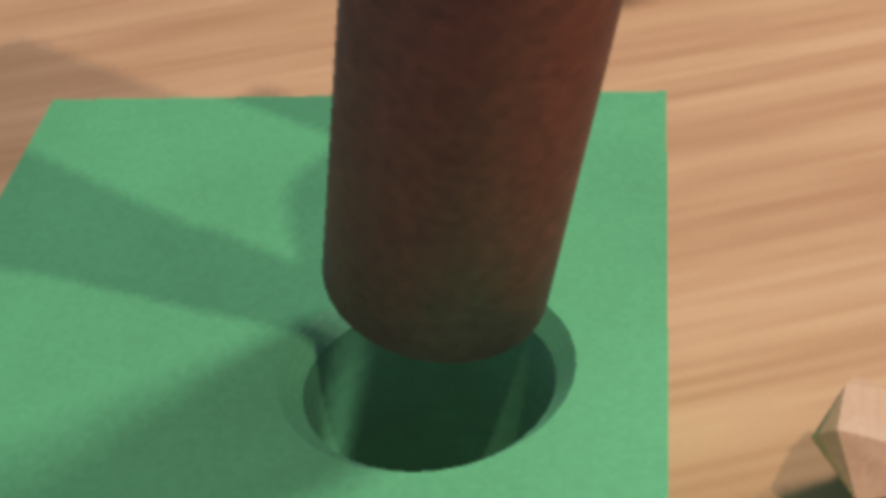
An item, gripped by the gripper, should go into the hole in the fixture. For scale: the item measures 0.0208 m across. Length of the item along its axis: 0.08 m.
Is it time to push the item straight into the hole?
No. Swing the item's tail end 12° to the left and 10° away from the viewer, pivoting on its tip. Shift the item 2.2 mm to the left and 3.0 mm toward the viewer. Then slide it straight in.
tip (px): [437, 276]
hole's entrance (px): [427, 366]
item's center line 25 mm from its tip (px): [472, 50]
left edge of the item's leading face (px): [322, 275]
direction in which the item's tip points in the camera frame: [-0.21, 0.55, 0.81]
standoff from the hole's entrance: 7.9 mm
